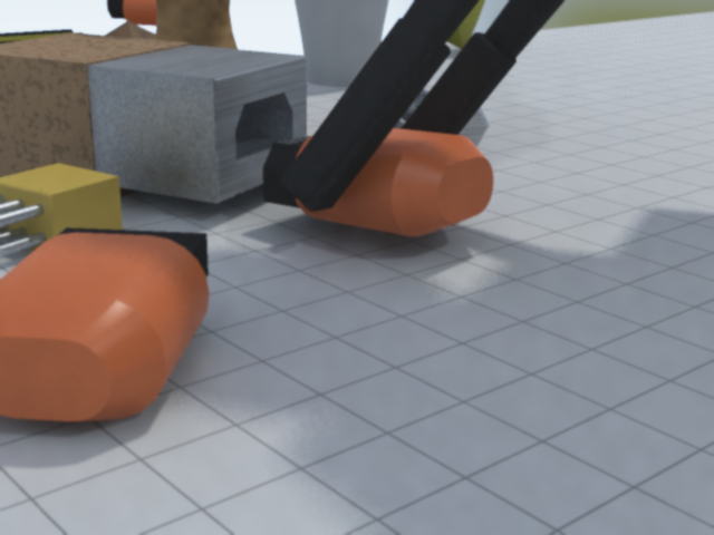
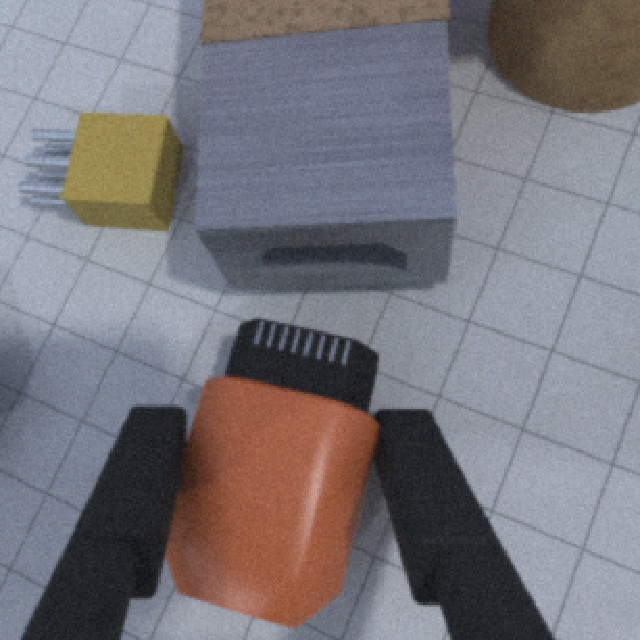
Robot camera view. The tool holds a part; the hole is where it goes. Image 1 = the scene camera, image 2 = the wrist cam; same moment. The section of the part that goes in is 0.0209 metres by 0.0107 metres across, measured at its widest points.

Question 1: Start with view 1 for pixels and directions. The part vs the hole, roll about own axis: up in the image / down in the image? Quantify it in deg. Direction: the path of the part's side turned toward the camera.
up, 2 deg
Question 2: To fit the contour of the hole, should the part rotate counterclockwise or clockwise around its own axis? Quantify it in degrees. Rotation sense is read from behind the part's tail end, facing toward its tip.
counterclockwise, 2 deg
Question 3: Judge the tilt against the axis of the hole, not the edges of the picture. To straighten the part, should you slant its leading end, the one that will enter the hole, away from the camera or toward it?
toward
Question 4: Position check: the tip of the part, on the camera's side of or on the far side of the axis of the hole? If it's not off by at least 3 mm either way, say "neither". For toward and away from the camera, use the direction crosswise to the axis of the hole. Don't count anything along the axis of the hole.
neither
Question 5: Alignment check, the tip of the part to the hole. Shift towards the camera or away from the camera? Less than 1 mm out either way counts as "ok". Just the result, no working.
away
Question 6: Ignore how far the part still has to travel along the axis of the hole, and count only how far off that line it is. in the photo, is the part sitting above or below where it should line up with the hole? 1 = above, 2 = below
2
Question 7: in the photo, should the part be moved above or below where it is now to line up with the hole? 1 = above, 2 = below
1
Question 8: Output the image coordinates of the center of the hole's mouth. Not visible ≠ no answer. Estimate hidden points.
[265, 125]
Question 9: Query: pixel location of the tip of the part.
[300, 165]
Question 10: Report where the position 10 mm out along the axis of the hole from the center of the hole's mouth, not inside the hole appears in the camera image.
[309, 131]
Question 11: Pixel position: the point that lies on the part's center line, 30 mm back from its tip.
[425, 183]
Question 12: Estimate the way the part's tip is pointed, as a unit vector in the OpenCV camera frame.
[-0.76, -0.17, 0.63]
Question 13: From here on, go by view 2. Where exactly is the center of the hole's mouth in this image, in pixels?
[329, 260]
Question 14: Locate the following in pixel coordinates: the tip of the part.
[308, 340]
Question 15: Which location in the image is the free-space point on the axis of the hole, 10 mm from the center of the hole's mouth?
[329, 327]
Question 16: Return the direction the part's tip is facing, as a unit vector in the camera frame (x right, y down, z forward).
[0.27, -0.92, 0.29]
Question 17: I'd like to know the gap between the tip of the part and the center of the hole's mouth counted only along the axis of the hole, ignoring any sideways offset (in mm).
10.1 mm
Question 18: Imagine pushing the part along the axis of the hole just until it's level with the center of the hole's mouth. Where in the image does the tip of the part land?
[309, 275]
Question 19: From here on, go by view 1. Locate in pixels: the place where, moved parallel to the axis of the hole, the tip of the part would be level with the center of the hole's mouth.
[256, 158]
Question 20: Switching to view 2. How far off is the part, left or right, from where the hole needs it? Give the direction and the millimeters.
3.0 mm left
